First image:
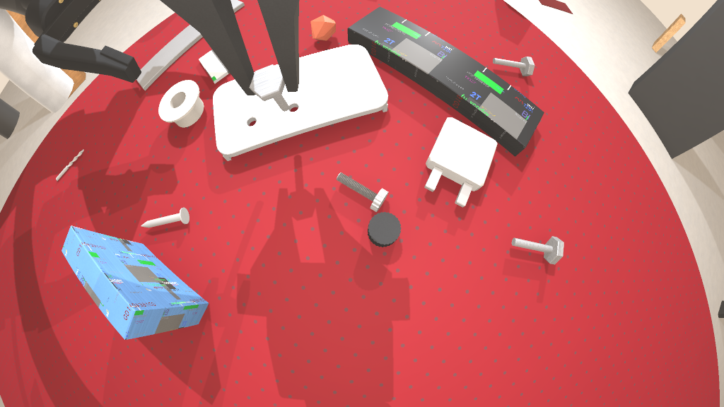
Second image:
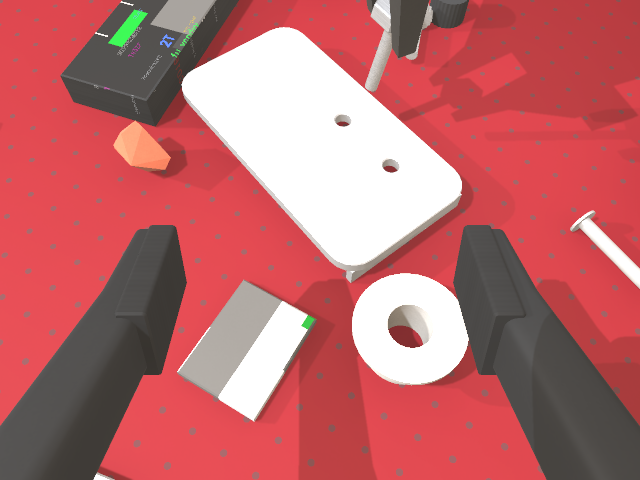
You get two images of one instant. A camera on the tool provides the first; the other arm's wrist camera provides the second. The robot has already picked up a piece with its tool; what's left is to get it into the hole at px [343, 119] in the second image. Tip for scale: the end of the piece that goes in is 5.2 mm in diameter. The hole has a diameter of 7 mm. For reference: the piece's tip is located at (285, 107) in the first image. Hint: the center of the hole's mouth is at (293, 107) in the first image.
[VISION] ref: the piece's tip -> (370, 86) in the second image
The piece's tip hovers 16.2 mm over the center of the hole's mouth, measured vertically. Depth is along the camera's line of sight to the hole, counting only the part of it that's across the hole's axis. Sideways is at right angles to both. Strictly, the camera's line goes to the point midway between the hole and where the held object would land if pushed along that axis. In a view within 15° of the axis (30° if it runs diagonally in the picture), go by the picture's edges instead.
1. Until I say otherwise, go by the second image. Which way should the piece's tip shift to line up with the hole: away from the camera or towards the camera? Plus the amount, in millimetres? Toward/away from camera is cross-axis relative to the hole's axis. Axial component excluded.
towards, 4.4 mm

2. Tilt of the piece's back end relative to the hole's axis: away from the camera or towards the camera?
away

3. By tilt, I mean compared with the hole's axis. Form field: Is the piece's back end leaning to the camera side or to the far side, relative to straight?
The back end leans 5° to the far side.

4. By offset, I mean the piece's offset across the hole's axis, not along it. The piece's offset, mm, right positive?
10.1 mm

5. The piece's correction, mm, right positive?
-10.1 mm

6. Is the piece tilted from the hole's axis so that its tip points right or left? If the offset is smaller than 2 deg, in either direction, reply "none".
left
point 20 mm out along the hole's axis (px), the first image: (286, 89)
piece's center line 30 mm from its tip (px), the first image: (270, 86)
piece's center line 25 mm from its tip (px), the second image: (389, 35)
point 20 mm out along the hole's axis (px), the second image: (345, 85)
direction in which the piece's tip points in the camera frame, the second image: [-0.21, 0.55, 0.81]
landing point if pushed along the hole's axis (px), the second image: (367, 114)
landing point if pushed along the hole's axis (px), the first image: (290, 120)

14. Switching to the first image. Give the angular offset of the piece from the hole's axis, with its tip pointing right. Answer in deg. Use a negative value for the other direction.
5

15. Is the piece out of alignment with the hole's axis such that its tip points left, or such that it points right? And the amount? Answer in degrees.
right, 5 deg
